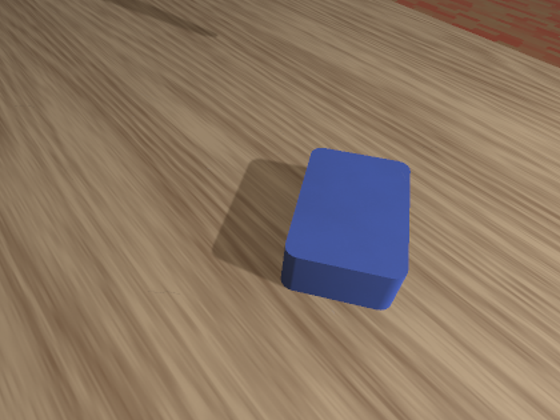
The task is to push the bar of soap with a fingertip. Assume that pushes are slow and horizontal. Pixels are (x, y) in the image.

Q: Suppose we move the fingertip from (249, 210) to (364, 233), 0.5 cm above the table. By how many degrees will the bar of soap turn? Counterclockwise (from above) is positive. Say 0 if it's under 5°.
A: 0
